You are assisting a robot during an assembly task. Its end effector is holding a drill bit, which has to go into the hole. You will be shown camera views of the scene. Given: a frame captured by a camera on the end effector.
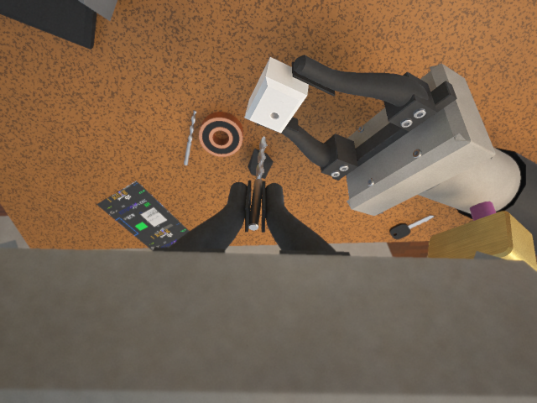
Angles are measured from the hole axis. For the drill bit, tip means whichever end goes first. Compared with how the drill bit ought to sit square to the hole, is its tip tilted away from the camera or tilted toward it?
Away from the camera
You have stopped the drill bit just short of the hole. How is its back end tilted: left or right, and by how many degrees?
Right, 3°
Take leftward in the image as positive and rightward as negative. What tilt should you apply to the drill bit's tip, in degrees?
-3°
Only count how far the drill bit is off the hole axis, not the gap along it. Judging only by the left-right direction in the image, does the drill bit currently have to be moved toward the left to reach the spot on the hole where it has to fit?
No
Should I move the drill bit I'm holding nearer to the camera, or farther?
I should move it nearer.
